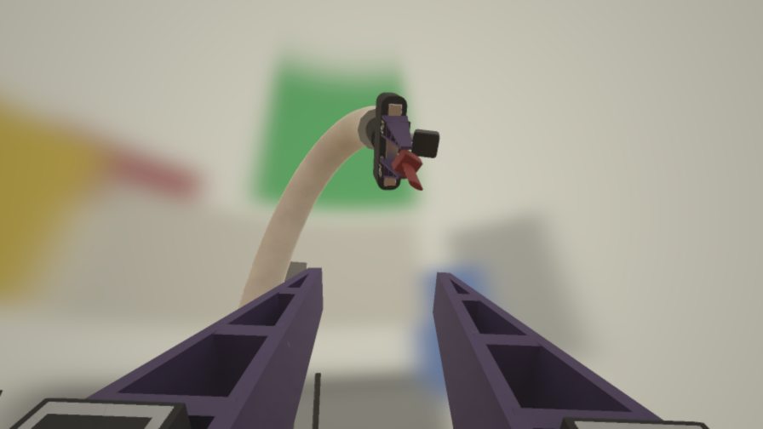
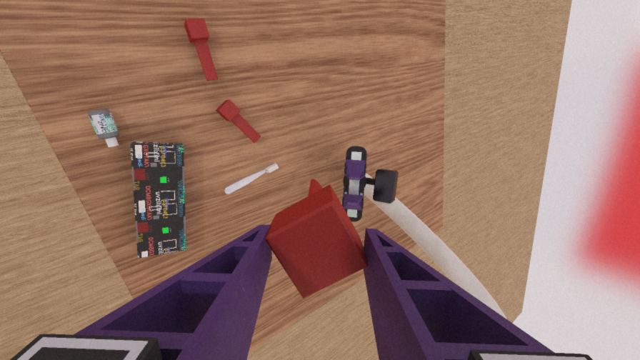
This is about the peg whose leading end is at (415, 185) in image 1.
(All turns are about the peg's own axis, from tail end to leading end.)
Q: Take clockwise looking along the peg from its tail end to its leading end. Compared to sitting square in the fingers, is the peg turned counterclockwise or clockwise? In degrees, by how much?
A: counterclockwise, 31°

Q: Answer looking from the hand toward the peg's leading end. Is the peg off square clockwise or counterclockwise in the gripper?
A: counterclockwise
